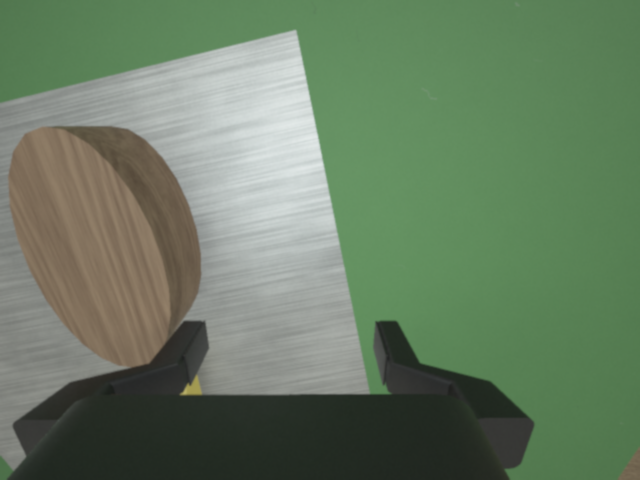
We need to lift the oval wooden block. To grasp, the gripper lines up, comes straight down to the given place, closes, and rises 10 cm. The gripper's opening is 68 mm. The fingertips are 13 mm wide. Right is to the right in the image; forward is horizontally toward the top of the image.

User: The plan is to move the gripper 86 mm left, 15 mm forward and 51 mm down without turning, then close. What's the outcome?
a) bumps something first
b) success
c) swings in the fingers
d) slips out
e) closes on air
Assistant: b

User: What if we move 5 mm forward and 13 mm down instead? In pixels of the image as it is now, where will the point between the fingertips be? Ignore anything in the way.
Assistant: (293, 306)

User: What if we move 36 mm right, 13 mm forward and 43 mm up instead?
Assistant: (413, 399)

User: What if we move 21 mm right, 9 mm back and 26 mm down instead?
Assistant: (337, 314)

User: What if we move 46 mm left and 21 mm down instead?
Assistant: (196, 307)

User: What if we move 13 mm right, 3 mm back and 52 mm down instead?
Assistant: (321, 281)

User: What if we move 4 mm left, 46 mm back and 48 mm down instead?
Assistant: (292, 346)

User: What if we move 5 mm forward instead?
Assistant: (290, 323)
